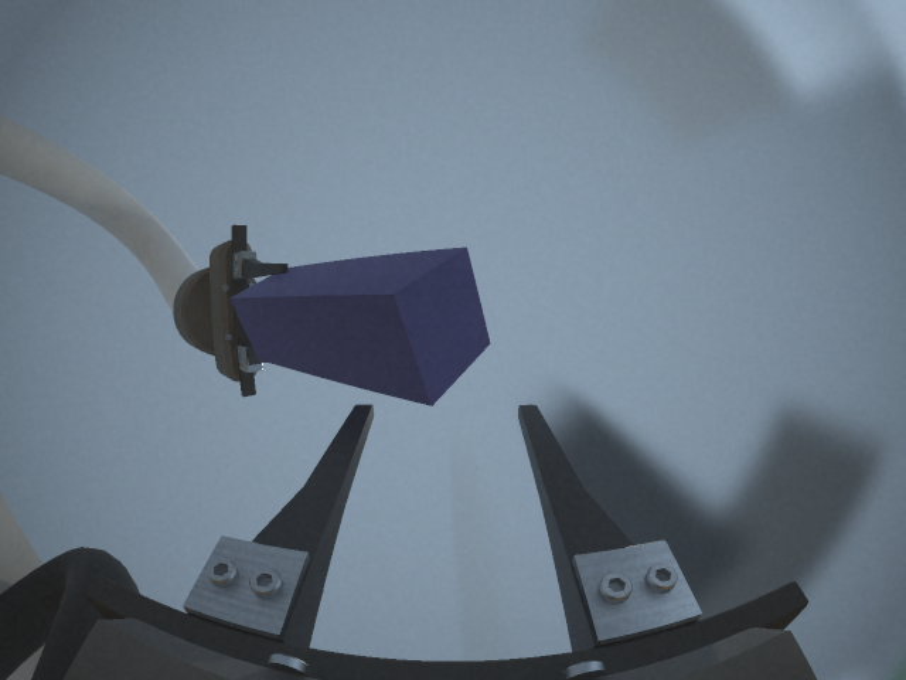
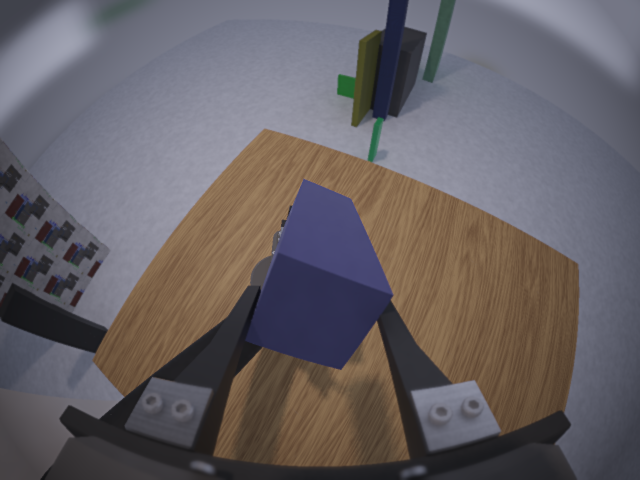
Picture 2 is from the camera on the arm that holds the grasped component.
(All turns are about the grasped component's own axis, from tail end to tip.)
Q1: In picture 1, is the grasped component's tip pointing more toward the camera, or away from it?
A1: Toward
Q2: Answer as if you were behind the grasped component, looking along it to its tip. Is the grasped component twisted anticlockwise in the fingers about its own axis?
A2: No
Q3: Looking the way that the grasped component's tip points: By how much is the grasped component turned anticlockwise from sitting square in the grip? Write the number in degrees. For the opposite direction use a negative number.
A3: -23
